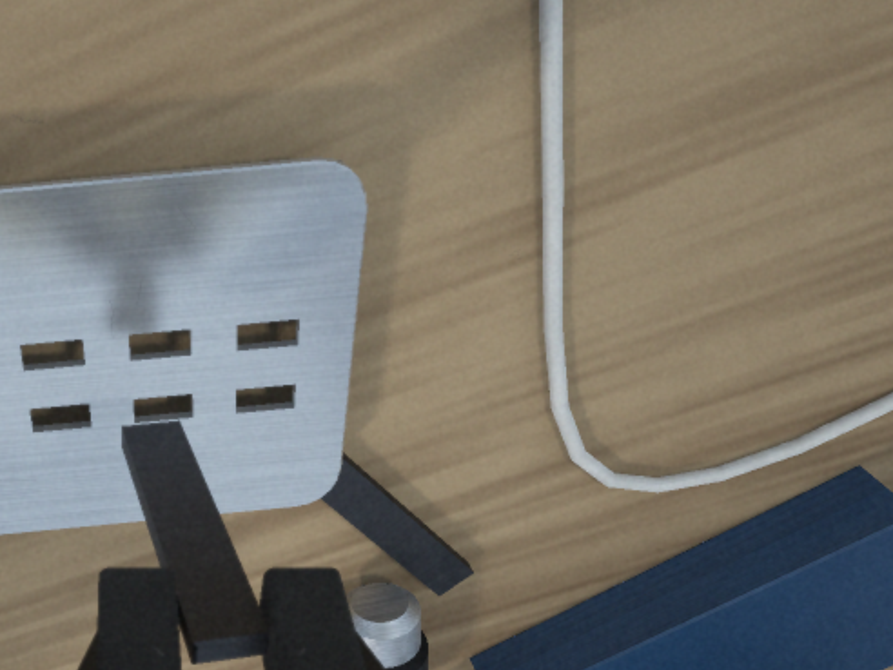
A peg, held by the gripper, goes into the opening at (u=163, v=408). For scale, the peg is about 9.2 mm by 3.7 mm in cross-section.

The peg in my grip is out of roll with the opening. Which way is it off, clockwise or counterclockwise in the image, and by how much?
Clockwise, by 4°.
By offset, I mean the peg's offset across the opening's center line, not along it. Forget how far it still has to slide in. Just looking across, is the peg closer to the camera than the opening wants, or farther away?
closer
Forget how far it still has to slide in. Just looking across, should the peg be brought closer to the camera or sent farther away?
farther away
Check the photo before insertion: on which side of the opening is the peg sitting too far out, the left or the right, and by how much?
The left, 2.9 mm
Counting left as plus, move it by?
-2.9 mm
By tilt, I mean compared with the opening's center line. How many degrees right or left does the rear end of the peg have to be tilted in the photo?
6° left.
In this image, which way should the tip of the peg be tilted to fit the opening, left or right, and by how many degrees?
Right, 6 degrees
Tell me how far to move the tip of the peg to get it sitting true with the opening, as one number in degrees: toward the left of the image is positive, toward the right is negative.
-6°
